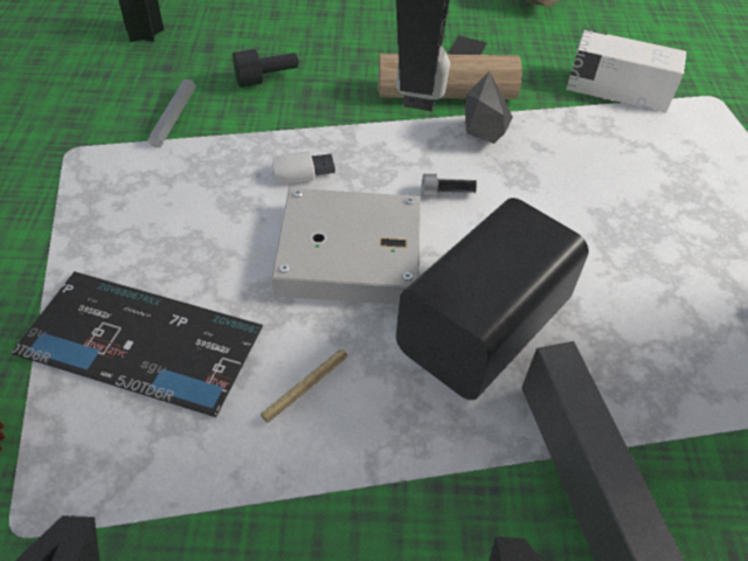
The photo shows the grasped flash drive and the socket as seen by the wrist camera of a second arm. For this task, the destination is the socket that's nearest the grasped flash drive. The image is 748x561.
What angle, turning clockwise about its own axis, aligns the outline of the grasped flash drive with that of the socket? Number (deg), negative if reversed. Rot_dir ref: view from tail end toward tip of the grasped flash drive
-7
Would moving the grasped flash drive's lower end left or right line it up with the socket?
left
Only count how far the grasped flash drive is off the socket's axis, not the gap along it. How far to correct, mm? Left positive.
5.3 mm
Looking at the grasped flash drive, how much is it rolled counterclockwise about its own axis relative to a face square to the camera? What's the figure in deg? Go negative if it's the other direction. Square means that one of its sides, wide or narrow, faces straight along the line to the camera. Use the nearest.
-3
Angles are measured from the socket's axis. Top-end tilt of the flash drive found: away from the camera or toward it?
The top end is tilted 20° toward the camera.
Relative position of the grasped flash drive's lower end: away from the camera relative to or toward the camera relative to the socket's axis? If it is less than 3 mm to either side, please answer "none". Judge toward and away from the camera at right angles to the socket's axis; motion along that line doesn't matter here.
none
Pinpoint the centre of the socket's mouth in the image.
(393, 242)
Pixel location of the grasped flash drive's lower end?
(418, 104)
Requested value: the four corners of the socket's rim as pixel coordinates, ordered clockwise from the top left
(380, 238), (406, 239), (406, 247), (380, 245)
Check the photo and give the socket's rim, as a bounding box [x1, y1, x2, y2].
[380, 238, 406, 247]
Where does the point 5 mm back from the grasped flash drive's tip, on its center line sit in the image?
(419, 97)
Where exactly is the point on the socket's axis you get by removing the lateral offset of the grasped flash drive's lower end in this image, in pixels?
(405, 102)
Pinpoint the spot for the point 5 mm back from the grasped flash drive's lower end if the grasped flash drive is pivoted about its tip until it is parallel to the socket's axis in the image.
(419, 94)
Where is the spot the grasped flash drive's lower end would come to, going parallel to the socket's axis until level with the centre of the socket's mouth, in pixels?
(404, 245)
